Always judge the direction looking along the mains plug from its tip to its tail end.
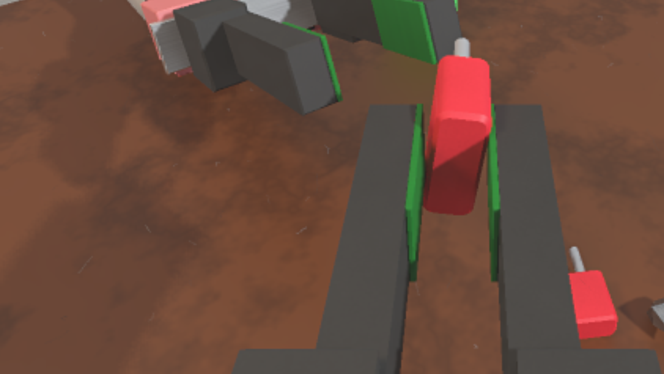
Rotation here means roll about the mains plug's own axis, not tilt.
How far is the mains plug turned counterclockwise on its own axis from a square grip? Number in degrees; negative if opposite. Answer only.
8
